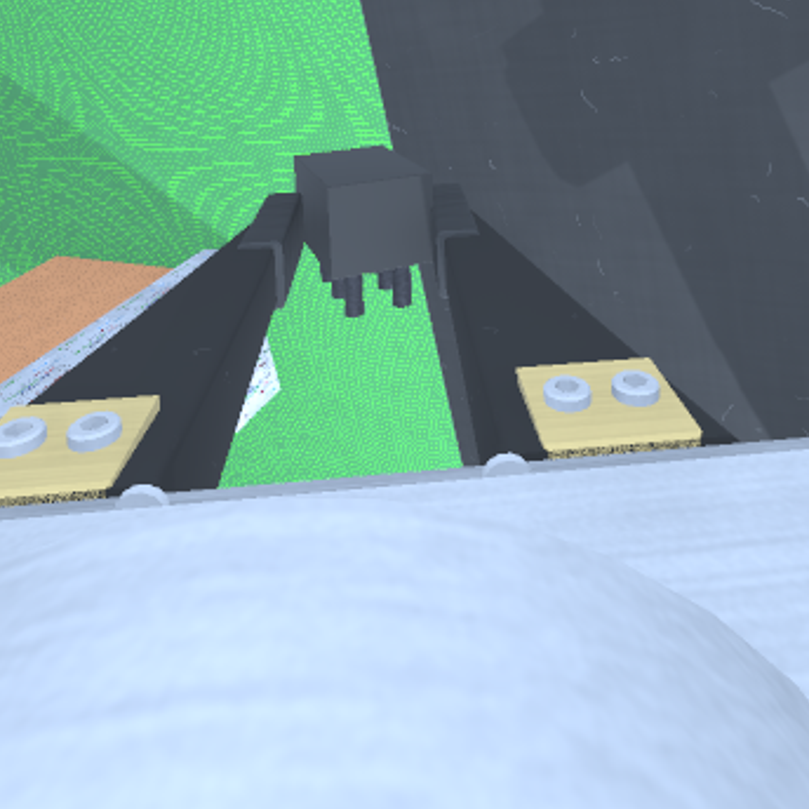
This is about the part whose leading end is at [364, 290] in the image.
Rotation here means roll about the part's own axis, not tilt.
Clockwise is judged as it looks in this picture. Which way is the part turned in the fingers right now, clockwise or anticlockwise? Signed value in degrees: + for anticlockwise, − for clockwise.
18.2
